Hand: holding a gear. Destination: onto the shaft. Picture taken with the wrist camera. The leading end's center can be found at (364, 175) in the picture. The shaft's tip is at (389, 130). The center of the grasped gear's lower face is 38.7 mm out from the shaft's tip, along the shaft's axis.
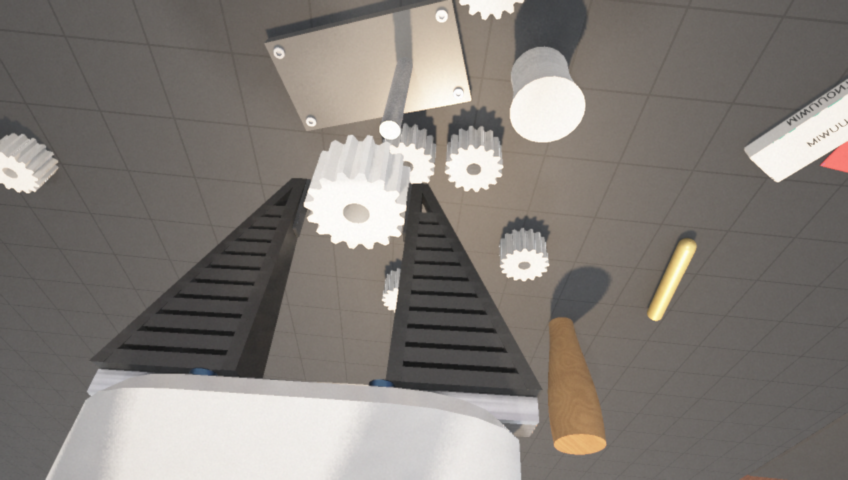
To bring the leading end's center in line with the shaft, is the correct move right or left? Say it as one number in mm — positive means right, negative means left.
4.8
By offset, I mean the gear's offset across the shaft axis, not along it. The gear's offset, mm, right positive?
-4.8 mm
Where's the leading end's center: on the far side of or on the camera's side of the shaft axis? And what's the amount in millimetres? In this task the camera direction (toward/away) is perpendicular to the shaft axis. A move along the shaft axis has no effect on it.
6.4 mm to the camera's side
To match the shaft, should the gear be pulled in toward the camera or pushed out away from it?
Pushed out
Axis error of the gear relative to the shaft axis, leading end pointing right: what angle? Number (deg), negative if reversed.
-2
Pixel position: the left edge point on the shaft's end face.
(379, 127)
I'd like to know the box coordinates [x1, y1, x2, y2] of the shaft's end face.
[379, 121, 399, 138]
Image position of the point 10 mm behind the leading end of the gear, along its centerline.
(360, 194)
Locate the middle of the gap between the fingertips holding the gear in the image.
(360, 185)
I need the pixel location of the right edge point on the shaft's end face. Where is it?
(399, 133)
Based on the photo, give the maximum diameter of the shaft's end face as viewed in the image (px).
20
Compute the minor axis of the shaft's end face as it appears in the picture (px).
17
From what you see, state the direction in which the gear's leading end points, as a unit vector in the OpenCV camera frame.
[0.04, -0.70, 0.71]
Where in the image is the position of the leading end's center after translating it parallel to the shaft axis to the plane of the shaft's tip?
(381, 113)
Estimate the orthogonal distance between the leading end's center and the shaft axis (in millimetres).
8.0
